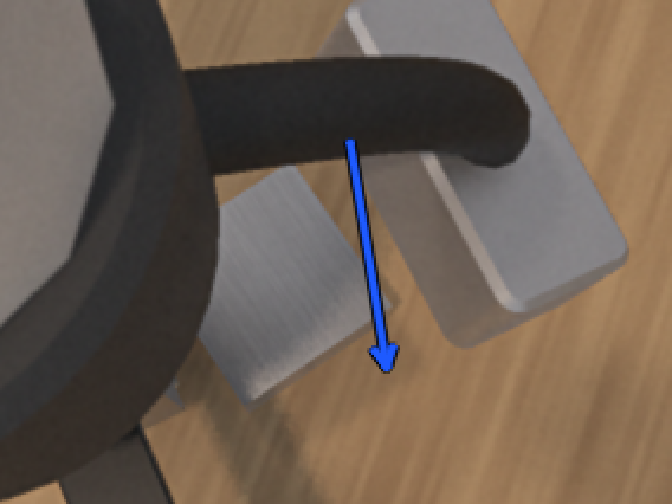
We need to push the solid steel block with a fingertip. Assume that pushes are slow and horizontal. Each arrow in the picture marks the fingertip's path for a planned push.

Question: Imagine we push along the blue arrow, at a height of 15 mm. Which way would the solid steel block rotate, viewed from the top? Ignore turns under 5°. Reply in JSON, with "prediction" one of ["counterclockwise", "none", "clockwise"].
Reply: {"prediction": "clockwise"}
